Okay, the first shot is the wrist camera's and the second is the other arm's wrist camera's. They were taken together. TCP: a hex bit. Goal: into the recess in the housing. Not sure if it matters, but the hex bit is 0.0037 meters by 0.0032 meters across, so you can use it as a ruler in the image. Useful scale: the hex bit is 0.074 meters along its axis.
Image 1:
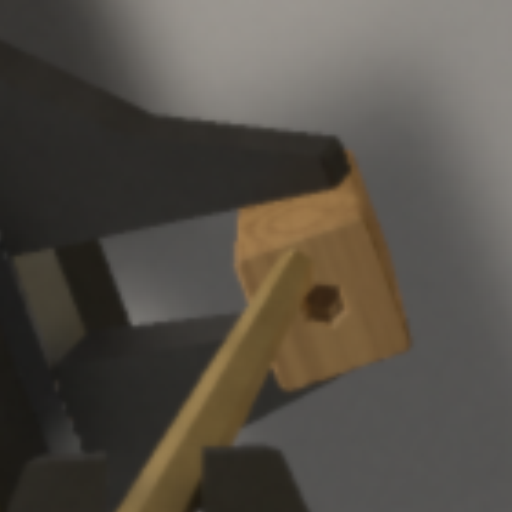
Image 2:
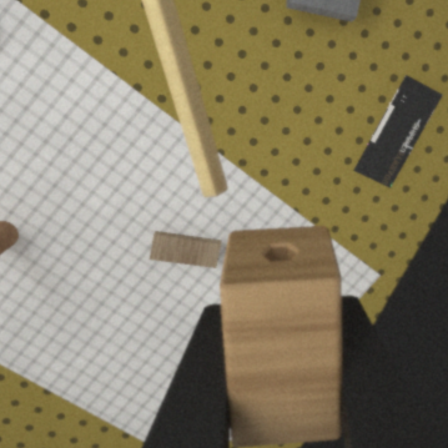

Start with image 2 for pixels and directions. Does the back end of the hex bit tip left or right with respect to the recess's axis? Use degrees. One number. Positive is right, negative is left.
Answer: -11
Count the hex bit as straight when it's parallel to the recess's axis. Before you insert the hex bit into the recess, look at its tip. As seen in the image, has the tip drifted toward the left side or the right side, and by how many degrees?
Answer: The right side, 11 degrees
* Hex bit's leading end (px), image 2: [215, 191]
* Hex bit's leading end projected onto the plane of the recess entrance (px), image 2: [220, 256]
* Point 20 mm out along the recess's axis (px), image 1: [332, 400]
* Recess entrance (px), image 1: [323, 305]
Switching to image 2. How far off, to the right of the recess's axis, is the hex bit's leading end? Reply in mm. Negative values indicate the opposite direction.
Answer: -8
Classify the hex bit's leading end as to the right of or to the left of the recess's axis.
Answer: Left
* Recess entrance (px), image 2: [279, 251]
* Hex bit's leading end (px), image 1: [295, 268]
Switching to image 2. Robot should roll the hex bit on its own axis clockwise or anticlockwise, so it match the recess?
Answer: anticlockwise
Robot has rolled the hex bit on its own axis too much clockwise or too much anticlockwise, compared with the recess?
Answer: clockwise
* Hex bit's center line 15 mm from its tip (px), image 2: [182, 79]
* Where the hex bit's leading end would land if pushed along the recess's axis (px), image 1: [294, 233]
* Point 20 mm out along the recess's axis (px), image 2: [274, 106]
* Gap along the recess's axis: 9 mm
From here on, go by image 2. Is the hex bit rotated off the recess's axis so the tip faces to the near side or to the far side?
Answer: Far side
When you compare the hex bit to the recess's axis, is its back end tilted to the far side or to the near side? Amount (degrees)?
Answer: 4° to the near side
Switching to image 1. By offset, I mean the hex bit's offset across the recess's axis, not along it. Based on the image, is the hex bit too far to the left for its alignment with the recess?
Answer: Yes
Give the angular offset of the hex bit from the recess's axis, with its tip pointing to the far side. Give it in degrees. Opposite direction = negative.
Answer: 9
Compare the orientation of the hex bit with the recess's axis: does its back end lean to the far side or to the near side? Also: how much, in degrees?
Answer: 9° to the near side
